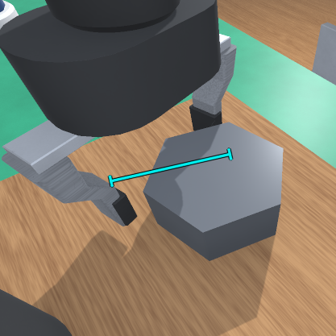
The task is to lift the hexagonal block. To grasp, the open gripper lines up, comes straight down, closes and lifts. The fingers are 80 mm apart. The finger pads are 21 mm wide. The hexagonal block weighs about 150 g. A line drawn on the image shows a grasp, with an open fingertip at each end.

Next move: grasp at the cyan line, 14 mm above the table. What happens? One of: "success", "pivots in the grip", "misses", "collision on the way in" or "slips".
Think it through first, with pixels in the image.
Open fingertips: (111, 181) and (229, 154)
Way in: a finger hits the hexagonal block at (245, 142).
Answer: collision on the way in
